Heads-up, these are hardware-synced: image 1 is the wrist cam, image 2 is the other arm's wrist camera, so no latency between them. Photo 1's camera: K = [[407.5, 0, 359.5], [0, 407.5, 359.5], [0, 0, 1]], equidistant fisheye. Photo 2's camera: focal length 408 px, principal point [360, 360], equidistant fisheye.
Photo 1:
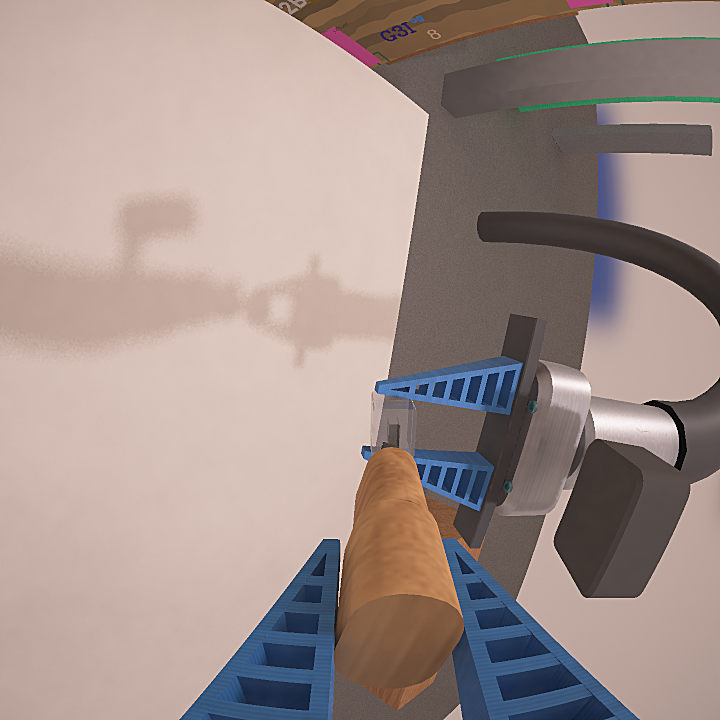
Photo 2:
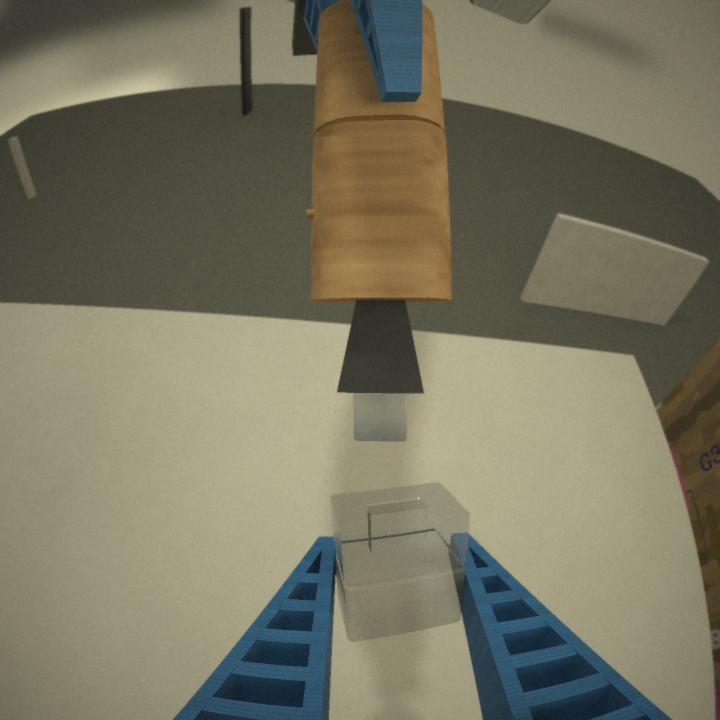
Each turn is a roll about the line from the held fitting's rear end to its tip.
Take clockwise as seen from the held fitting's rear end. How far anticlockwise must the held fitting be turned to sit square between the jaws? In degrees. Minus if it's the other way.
+16

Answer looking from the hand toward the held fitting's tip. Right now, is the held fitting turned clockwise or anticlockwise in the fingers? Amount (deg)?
Clockwise, 16°

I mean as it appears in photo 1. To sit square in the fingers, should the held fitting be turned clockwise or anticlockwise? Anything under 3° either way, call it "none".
Anticlockwise

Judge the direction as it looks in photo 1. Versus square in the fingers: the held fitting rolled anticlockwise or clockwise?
Clockwise
